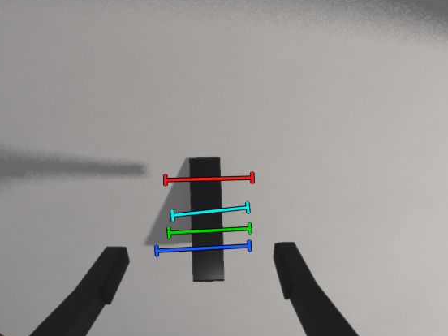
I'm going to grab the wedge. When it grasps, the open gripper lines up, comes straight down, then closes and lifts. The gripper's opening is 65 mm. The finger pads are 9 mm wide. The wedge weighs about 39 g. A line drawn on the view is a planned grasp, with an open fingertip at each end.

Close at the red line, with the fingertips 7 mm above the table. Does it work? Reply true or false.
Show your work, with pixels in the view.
Open fingertips: (165, 180) and (252, 177)
Way in: clear.
The fingers overlap it by 7 mm from their tips.
Width at the pads: 22 mm
Once gripped, the pads press on it head-on.
Weight: about 39 g
Center of mass: (208, 225), 36 mm horizontally from the middle of where it's gripped
The pads can hold that.
Answer: true
